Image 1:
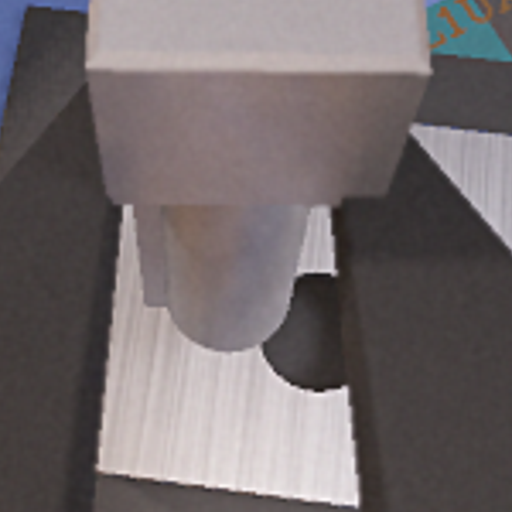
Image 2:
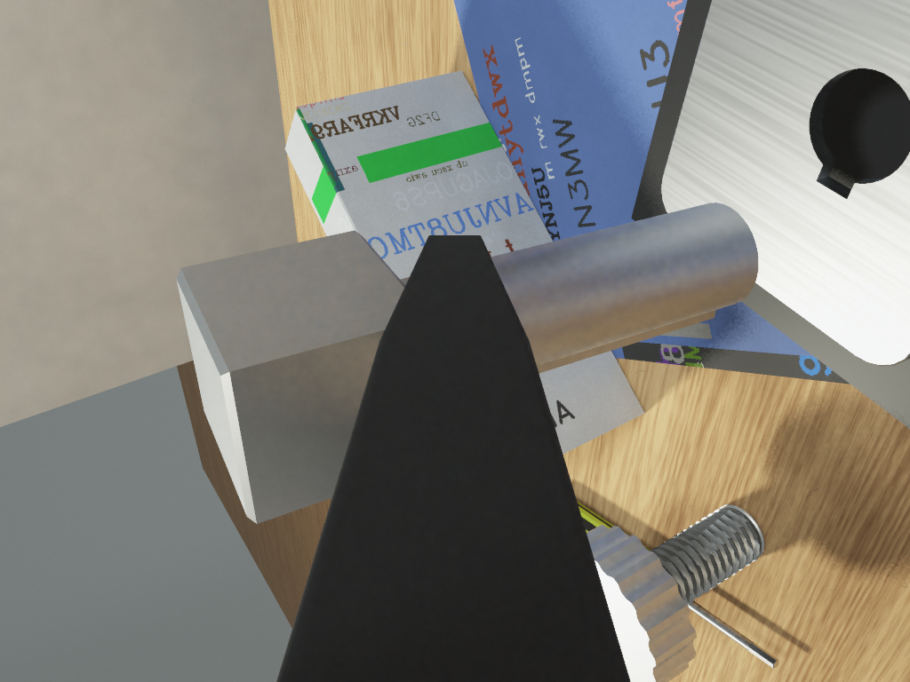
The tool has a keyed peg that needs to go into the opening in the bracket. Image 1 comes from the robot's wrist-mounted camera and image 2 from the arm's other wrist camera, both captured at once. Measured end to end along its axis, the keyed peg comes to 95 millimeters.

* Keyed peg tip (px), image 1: (227, 291)
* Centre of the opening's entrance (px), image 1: (318, 331)
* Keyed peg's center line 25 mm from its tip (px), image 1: (232, 231)
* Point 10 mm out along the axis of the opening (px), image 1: (322, 320)
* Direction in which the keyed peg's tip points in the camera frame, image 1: [-0.02, 0.44, 0.90]
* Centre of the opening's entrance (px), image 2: (859, 127)
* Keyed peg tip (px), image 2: (719, 254)
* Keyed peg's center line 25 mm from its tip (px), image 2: (609, 284)
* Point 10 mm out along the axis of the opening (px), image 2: (826, 138)
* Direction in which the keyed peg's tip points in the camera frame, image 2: [0.89, -0.25, 0.38]
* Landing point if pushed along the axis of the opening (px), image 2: (838, 206)
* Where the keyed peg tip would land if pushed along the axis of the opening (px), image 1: (227, 334)
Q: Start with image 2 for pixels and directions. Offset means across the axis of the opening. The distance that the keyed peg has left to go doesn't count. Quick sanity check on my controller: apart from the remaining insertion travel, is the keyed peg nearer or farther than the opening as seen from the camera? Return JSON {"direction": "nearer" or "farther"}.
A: {"direction": "farther"}
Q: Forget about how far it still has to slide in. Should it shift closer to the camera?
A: Yes
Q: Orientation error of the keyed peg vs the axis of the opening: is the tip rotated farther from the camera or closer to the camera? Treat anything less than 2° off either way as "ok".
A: Closer
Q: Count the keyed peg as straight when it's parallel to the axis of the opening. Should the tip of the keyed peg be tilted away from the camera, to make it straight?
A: Yes
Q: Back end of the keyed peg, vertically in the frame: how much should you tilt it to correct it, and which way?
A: 4.9°, down
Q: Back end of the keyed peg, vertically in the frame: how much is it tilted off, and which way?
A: 4.9°, up
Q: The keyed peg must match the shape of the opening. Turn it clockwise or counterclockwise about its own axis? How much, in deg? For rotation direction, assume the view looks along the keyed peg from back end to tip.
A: 7.4° clockwise
